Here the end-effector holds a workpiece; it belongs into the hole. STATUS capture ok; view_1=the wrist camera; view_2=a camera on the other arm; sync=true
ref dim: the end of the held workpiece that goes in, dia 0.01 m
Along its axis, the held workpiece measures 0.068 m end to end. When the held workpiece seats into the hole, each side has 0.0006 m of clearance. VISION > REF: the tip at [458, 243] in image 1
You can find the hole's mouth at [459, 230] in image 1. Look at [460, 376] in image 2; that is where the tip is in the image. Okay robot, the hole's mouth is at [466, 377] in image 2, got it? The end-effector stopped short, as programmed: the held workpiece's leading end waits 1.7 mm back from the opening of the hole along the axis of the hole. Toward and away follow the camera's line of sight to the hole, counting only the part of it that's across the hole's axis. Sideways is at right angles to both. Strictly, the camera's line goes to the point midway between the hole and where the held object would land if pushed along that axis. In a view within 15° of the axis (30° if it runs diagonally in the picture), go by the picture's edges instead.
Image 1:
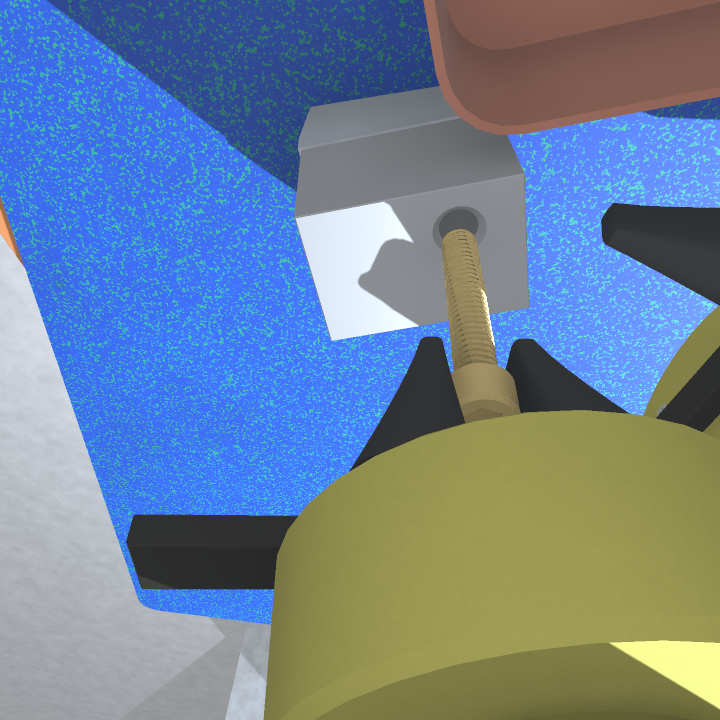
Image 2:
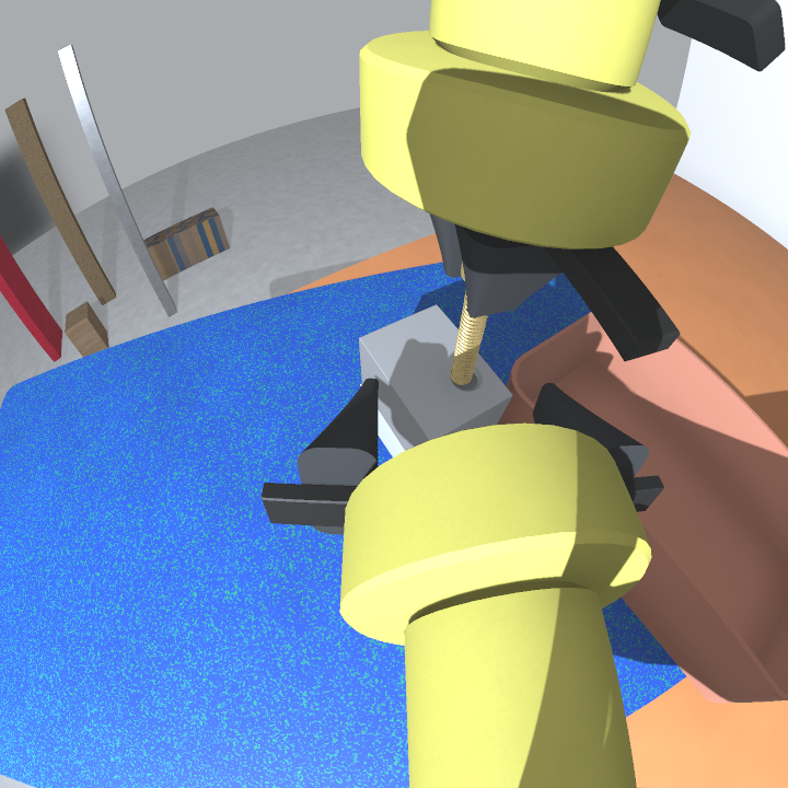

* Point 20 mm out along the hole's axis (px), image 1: [469, 271]
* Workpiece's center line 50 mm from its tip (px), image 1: [474, 363]
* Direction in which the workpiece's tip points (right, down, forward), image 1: [0.04, -0.67, 0.74]
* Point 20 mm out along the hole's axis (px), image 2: [474, 350]
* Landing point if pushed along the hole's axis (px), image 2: [460, 378]
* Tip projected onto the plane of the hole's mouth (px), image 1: [458, 240]

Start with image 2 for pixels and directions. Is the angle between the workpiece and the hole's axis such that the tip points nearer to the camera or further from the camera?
Nearer

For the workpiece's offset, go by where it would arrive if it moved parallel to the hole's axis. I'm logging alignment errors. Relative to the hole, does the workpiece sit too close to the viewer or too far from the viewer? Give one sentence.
It sits too close to the viewer.

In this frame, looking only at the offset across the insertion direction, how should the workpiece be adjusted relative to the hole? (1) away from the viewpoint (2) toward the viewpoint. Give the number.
1

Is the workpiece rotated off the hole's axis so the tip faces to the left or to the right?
Right

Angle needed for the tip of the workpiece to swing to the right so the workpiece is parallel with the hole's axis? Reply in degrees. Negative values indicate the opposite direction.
-2

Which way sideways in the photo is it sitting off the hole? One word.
left
